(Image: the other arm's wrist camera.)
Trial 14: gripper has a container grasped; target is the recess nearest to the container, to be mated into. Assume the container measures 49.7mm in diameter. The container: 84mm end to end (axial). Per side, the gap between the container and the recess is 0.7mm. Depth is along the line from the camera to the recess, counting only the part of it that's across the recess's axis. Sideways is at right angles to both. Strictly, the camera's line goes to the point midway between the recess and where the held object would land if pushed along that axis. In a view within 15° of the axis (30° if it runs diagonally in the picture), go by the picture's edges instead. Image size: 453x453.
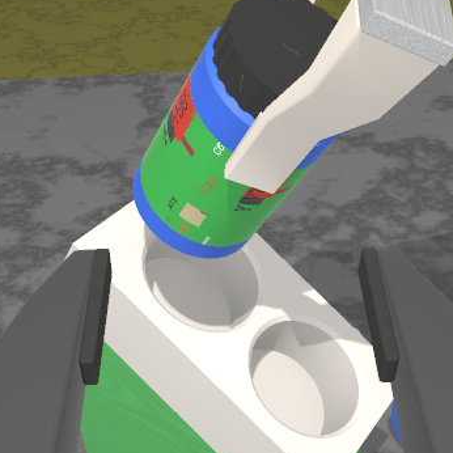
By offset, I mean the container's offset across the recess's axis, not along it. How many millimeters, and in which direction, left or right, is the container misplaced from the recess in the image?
19.7 mm, left
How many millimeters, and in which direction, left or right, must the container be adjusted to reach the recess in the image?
19.7 mm, right
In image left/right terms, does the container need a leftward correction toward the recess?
No
